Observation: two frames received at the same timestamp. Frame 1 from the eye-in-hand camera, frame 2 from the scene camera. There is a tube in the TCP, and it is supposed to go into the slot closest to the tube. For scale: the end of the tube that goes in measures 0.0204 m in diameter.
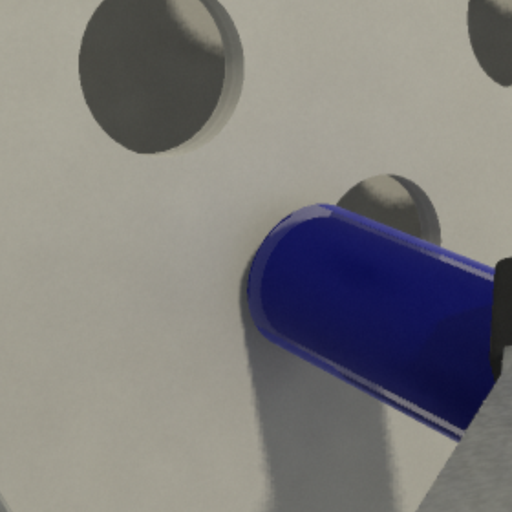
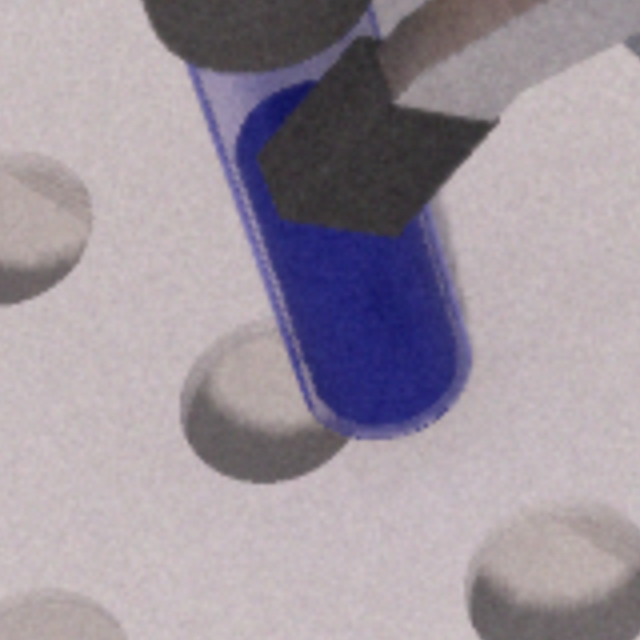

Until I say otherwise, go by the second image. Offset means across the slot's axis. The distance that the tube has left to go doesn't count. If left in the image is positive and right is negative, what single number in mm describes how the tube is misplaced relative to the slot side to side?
-13.6 mm

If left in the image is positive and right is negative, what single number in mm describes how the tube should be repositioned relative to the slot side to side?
+13.6 mm

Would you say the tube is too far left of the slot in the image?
No

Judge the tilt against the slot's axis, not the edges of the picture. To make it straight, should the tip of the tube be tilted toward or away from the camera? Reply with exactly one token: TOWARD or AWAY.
AWAY

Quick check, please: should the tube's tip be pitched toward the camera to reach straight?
No
